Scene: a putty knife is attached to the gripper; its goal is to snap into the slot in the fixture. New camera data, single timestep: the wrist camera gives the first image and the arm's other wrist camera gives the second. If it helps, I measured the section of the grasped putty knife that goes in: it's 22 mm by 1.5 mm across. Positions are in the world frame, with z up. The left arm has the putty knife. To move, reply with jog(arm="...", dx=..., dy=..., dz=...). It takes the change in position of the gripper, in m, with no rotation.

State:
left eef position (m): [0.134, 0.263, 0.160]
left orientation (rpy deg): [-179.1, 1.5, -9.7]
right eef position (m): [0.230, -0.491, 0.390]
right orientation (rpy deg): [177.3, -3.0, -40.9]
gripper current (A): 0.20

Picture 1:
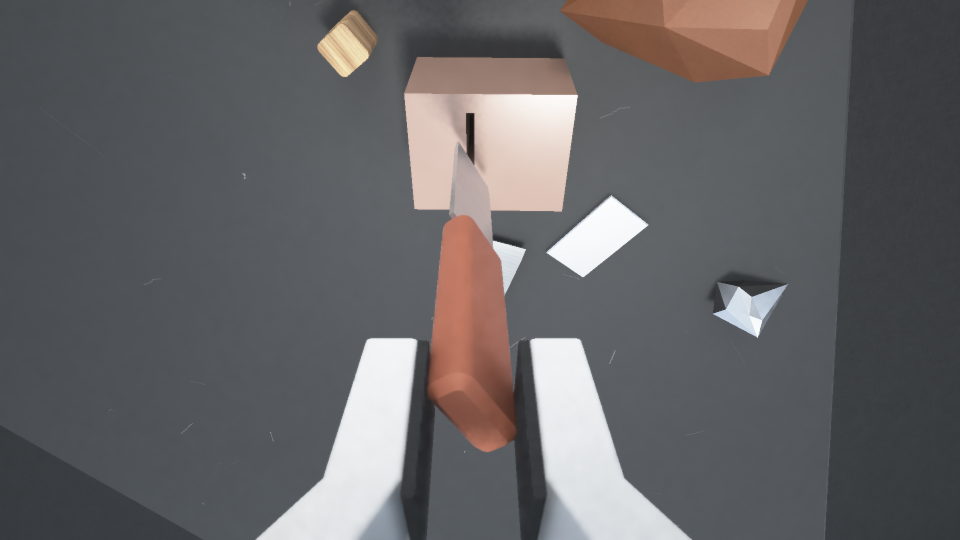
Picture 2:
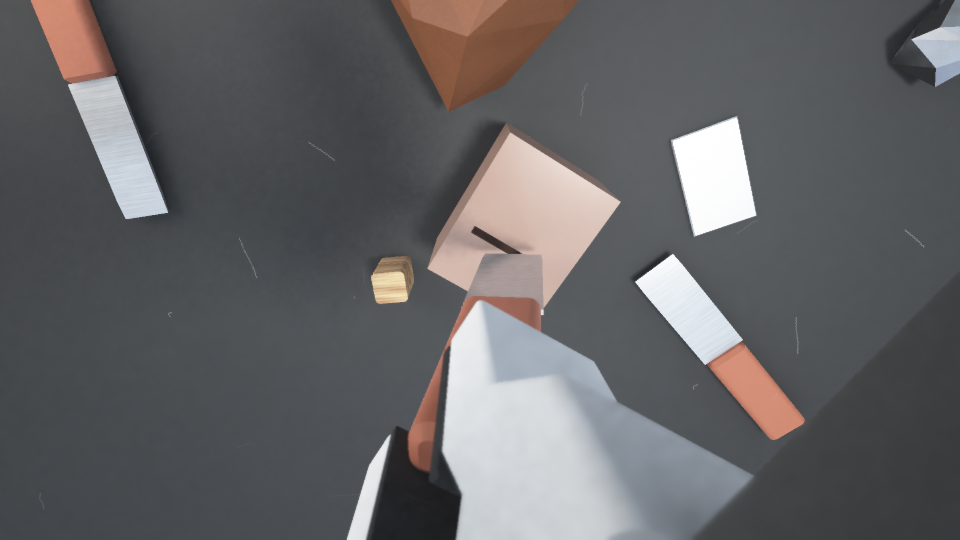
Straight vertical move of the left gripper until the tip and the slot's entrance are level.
jog(arm="left", dx=0.000, dy=0.000, dz=-0.006)

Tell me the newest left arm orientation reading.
[-179.1, 1.5, -9.7]
